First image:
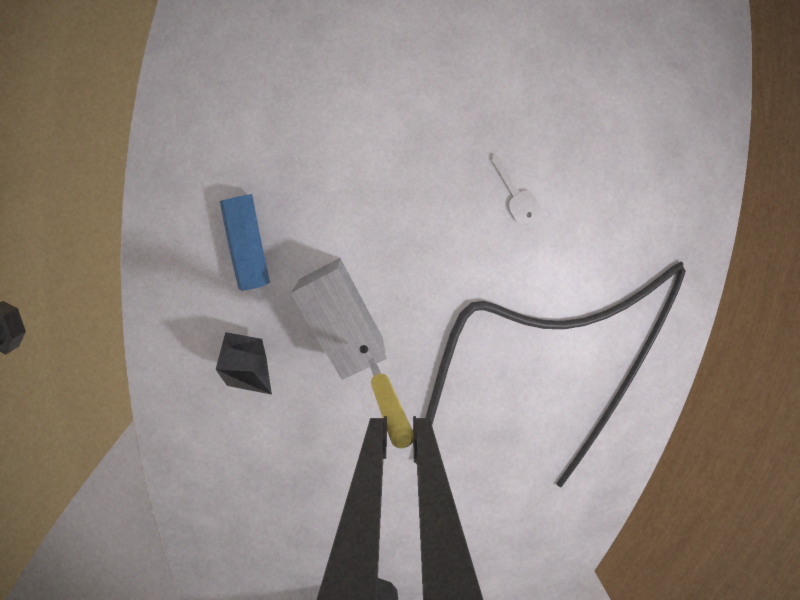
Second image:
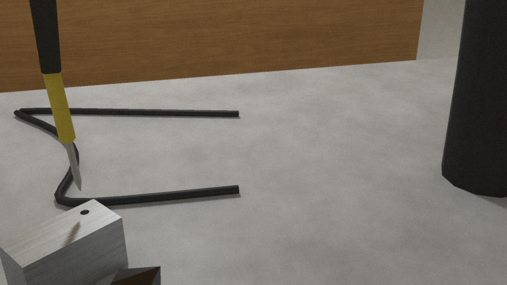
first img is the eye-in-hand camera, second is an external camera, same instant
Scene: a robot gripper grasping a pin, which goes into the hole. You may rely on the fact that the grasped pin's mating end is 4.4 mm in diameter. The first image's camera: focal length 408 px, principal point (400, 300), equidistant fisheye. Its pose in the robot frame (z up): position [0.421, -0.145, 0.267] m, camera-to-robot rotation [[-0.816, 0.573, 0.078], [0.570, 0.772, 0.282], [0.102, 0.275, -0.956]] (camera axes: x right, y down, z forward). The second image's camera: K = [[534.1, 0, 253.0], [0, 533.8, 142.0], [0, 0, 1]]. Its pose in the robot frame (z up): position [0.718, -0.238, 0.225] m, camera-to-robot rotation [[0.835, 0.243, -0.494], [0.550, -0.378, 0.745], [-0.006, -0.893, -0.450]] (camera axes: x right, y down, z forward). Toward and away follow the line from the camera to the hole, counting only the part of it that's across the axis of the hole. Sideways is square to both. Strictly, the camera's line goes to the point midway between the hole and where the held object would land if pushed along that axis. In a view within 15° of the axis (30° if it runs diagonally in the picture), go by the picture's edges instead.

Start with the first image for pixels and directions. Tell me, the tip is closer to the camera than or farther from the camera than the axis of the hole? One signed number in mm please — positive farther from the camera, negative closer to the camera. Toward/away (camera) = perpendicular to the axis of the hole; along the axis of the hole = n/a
-0.1
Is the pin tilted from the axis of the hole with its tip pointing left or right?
Left
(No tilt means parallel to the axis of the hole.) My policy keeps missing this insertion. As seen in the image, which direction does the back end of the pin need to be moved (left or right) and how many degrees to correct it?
Left, 6 degrees
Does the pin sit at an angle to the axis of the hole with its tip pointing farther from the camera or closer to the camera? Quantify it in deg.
Farther, 3°
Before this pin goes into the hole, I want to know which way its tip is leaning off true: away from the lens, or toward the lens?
Away from the lens
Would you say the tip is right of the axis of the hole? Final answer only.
Yes
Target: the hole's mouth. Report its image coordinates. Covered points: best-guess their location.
(363, 349)
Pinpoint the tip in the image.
(370, 357)
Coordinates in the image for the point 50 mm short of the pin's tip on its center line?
(385, 395)
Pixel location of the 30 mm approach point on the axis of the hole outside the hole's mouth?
(364, 370)
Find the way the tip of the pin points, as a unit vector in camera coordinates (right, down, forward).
[-0.21, -0.22, 0.95]
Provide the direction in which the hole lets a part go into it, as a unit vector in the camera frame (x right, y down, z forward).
[-0.10, -0.27, 0.96]
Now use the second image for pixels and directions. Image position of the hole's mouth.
(84, 212)
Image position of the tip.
(80, 191)
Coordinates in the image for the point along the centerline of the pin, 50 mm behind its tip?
(61, 115)
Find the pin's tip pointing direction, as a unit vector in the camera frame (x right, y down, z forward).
[0.09, 0.92, 0.38]
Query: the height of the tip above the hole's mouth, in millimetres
13.5 mm
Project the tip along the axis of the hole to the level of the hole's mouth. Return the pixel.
(83, 209)
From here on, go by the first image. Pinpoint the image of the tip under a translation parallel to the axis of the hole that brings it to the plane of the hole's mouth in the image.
(369, 348)
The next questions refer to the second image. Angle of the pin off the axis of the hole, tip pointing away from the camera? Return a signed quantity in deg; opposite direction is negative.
-6
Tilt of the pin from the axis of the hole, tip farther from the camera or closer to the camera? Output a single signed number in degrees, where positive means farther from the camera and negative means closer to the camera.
-6
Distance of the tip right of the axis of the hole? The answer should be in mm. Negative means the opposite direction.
-0.3
